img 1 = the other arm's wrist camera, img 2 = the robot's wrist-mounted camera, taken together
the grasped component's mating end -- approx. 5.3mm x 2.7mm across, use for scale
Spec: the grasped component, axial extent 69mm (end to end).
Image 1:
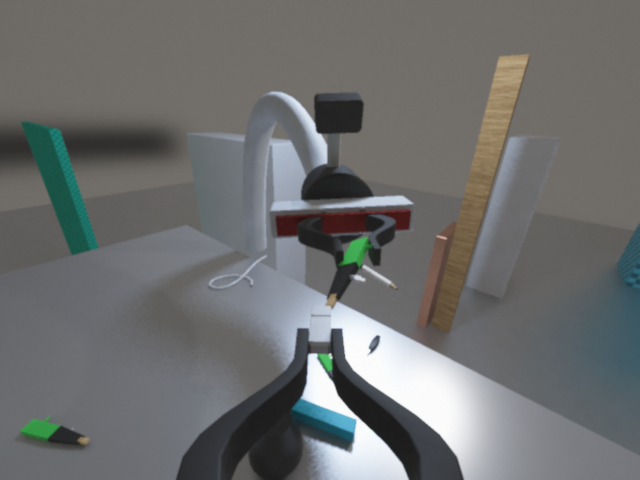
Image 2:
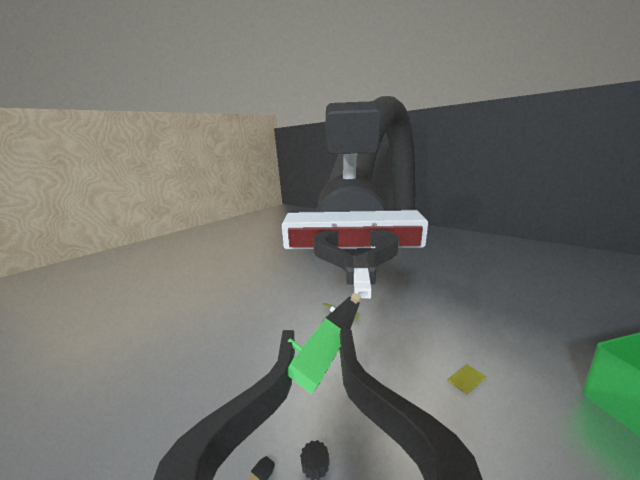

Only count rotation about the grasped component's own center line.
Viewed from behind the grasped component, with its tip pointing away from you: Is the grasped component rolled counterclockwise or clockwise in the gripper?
Clockwise
